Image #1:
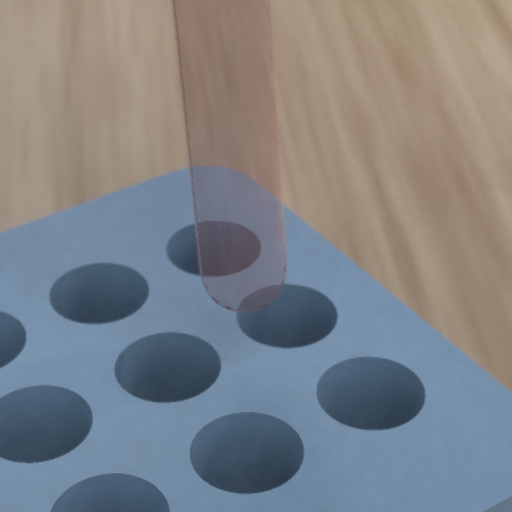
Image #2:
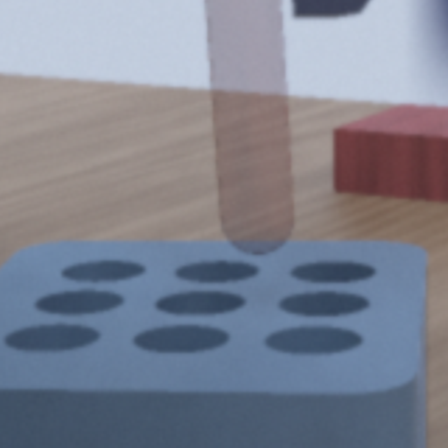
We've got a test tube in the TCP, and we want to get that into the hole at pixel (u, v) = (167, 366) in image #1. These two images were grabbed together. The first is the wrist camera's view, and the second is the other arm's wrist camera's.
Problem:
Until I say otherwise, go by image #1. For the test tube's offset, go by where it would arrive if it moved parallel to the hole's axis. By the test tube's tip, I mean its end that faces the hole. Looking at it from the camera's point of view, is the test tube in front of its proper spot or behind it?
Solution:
behind
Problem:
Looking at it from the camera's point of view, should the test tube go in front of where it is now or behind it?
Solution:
front
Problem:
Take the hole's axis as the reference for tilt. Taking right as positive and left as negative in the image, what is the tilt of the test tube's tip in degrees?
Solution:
3°
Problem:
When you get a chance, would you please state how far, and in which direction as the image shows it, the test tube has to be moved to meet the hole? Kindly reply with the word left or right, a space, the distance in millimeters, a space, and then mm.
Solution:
left 8.3 mm
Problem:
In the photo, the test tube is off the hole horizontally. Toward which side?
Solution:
The right side
